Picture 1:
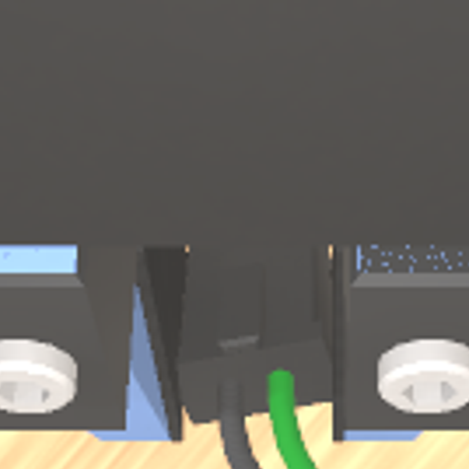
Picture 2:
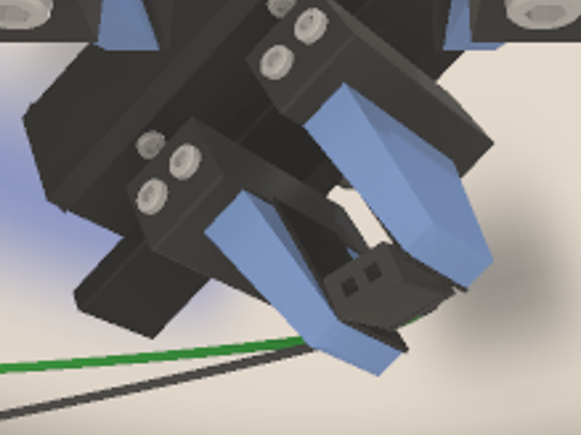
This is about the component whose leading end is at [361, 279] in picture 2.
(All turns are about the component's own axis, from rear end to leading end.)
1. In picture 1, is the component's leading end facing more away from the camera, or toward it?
Away
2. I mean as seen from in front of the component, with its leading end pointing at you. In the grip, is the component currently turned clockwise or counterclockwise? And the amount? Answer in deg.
Clockwise, 14°
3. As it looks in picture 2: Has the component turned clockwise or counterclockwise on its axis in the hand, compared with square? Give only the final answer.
Clockwise
